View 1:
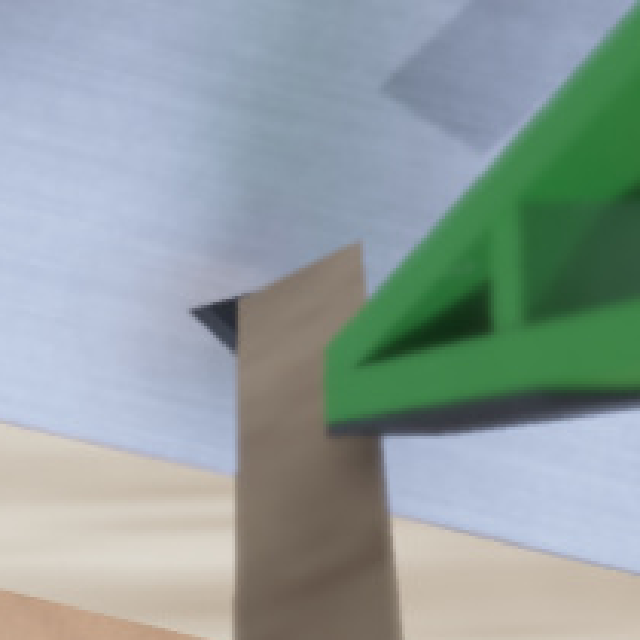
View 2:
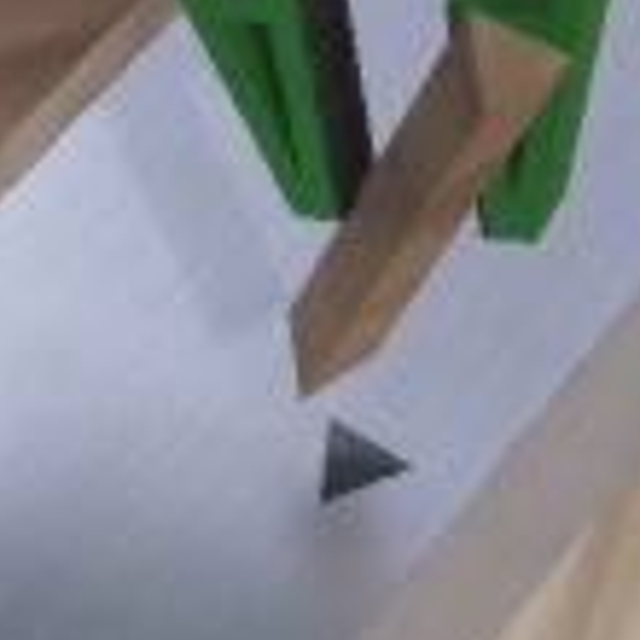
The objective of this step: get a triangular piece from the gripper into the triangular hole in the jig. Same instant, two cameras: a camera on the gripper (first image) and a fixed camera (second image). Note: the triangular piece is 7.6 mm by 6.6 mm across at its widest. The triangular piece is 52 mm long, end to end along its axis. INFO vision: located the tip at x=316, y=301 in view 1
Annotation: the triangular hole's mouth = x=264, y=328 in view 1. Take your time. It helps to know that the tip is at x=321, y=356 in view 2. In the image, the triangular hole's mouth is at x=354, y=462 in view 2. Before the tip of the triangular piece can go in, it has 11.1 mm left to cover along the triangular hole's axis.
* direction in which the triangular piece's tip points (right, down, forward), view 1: [0.14, -0.52, 0.84]
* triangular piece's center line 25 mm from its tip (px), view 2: x=403, y=226
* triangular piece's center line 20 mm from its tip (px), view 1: x=327, y=480
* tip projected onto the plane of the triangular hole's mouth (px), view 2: x=319, y=434
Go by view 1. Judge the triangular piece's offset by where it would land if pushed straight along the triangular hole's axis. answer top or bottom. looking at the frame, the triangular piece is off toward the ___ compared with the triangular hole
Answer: top
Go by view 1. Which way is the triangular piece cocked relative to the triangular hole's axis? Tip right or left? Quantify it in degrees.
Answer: 6 degrees right
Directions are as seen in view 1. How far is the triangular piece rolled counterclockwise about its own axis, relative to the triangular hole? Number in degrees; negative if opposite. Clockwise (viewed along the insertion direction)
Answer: 15
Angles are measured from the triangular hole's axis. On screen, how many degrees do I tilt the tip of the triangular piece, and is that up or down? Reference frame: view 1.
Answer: 16°, down
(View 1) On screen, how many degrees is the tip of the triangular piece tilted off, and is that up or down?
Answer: 16°, up
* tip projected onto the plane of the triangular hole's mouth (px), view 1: x=289, y=271
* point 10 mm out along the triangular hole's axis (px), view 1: x=286, y=359
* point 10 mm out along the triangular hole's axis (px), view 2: x=356, y=392
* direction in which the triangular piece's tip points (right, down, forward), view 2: [-0.20, 0.43, 0.88]
